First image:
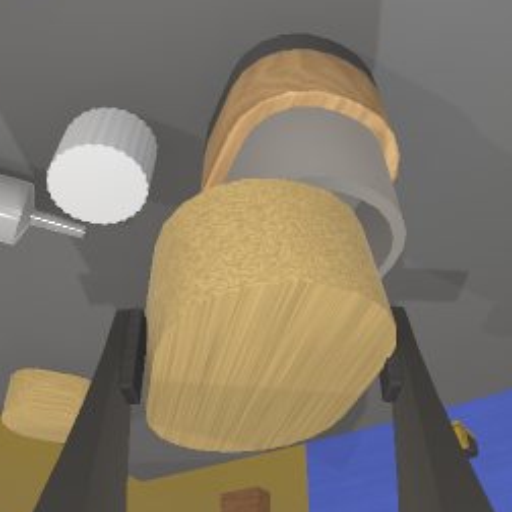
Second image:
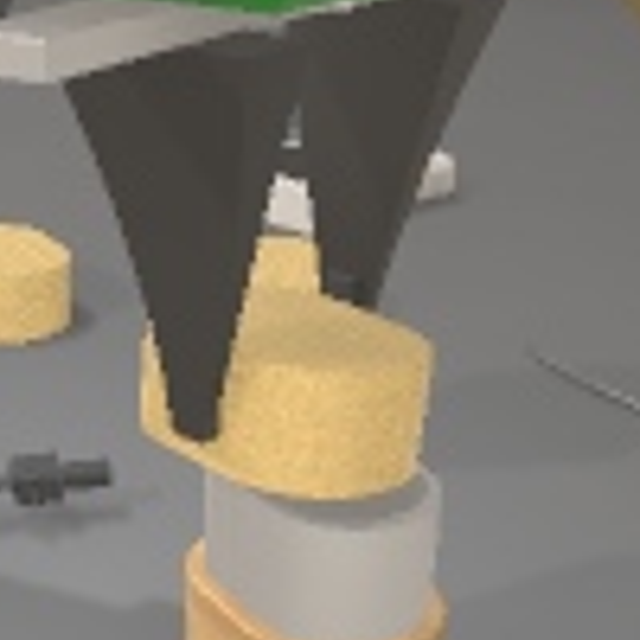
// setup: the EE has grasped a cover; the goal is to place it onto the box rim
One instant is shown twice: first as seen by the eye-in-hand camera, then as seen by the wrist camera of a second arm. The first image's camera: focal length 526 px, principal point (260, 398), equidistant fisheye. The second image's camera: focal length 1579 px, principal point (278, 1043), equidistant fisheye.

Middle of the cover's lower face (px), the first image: (248, 287)
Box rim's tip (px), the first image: (302, 268)
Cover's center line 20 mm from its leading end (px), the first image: (261, 377)
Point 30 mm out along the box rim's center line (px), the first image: (311, 398)
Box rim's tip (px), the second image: (322, 466)
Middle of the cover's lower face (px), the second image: (275, 441)
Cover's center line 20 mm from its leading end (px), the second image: (288, 334)
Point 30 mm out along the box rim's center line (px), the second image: (333, 315)
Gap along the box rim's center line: 8 mm
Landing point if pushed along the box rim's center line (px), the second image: (273, 482)
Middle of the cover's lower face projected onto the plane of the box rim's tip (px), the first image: (249, 256)

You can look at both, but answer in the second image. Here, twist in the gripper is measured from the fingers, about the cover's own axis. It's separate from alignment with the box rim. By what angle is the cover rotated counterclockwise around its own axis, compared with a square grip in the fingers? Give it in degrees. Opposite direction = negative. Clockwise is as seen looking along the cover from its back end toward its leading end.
-15

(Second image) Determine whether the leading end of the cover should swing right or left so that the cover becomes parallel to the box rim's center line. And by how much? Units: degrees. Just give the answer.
Right, 3°

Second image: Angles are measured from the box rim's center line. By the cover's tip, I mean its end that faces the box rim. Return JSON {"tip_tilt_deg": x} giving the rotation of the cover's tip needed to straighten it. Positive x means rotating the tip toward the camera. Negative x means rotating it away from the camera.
{"tip_tilt_deg": -5}

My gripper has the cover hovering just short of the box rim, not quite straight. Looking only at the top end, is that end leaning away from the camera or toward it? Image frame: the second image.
Away from the camera.

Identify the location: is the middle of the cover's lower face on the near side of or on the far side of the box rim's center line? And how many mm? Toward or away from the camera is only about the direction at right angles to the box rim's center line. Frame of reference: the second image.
Near side, 7 mm

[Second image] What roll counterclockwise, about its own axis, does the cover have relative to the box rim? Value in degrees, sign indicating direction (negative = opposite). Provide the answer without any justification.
+8
